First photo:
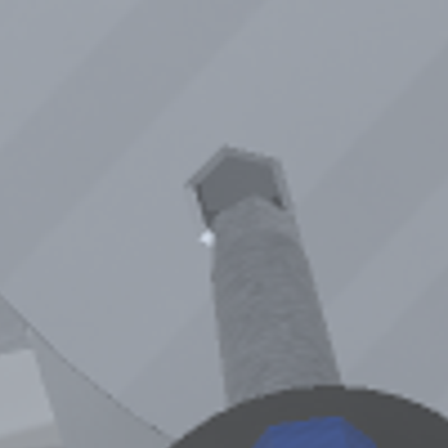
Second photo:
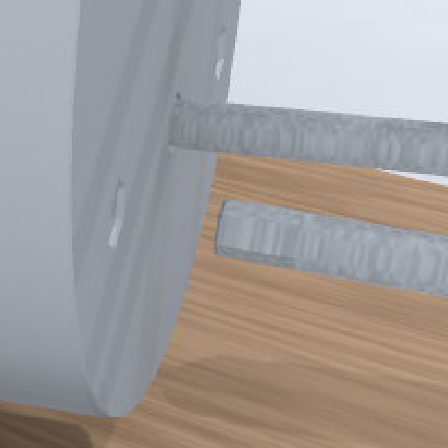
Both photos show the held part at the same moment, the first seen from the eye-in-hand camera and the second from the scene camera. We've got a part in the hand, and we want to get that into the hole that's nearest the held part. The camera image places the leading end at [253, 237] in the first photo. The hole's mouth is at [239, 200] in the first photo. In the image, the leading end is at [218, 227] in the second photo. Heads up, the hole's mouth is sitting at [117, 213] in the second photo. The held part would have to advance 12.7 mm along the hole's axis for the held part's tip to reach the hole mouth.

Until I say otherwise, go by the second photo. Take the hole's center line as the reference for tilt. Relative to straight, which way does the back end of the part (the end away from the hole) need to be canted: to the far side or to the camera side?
Camera side
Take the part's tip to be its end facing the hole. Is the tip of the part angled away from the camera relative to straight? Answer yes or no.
no
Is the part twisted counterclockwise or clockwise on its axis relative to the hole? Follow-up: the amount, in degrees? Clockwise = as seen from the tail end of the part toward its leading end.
15 degrees clockwise
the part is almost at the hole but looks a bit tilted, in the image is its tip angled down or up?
its tip is angled up.
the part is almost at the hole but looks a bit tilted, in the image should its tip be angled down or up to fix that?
its tip should be angled down.
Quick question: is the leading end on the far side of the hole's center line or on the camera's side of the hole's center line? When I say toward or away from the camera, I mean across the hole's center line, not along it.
Far side
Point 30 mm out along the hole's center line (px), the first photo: [244, 291]
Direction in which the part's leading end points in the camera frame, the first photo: [-0.07, -0.30, 0.95]
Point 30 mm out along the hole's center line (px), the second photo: [361, 243]
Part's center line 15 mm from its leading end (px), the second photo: [341, 248]
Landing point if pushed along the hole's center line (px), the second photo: [118, 215]
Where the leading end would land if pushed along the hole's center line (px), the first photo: [250, 202]
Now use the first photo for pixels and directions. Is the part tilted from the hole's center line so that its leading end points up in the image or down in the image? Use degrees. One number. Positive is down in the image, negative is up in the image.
-3
